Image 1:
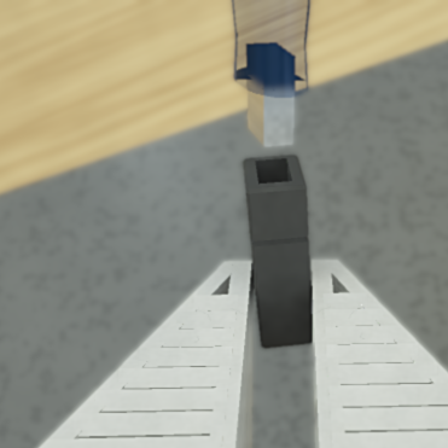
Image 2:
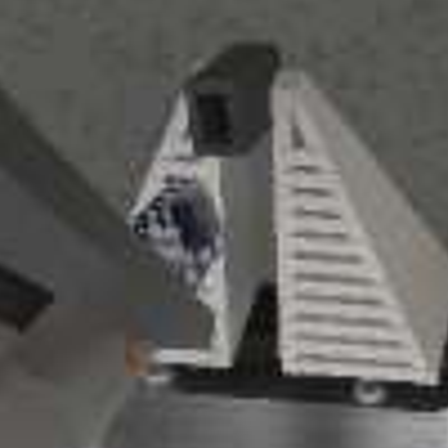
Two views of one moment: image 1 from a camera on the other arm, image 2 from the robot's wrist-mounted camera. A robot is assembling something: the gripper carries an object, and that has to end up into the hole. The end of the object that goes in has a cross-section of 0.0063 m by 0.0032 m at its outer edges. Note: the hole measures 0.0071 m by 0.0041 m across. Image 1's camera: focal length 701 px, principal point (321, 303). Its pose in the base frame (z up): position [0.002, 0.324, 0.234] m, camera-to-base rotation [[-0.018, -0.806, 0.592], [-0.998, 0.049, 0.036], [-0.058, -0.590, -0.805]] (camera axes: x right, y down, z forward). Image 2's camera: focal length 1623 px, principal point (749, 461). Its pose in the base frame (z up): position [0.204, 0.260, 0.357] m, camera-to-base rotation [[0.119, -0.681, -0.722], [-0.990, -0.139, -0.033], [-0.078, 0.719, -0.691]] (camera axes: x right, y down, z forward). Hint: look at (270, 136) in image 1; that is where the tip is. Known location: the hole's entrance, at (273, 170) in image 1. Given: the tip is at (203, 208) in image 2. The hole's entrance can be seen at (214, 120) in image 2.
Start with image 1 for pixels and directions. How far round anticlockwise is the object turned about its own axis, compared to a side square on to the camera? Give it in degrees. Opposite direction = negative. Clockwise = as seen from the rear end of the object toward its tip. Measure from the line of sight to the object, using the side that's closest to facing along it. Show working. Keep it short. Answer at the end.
Across its tip, its midline runs from (255, 138) to (284, 135)
Square to the camera, that would run from (254, 136) to (285, 137)
So it's rolled about 17° anticlockwise
So: 17
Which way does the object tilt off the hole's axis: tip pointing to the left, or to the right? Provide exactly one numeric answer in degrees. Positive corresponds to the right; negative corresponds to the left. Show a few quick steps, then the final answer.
Tip at (270, 136)
10 mm back along its center line: (269, 36)
If it were straight, that would be at (263, 37)
The difference has a component of 7.0 px to the right
At about 10.35 px/mm, that's 7.0 / 10.35 = 0.7 mm
Its rear end leans asin(0.7 / 10) = 4° that way, so its tip points to the left
So: -4
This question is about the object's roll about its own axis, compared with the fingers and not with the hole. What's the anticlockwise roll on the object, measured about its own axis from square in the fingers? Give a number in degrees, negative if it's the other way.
13
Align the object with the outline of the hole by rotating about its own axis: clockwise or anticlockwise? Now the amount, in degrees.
Clockwise, 13°
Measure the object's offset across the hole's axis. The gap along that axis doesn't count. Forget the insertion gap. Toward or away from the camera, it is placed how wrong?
Too much toward the camera
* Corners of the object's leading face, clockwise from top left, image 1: (247, 128), (275, 126), (294, 145), (263, 148)
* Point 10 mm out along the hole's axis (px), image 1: (267, 89)
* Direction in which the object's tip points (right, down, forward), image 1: [-0.04, 0.85, 0.53]
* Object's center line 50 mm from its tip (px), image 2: (94, 341)
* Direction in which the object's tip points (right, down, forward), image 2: [-0.07, -0.43, 0.90]
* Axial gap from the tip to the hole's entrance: 8.1 mm
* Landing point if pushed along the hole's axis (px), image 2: (220, 190)
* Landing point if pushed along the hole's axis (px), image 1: (275, 206)
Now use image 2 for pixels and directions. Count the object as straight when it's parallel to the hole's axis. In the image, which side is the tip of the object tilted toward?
Left
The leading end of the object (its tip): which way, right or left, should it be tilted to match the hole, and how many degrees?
Right, 4°
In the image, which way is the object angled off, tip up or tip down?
Tip down
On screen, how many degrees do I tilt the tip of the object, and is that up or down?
2°, up
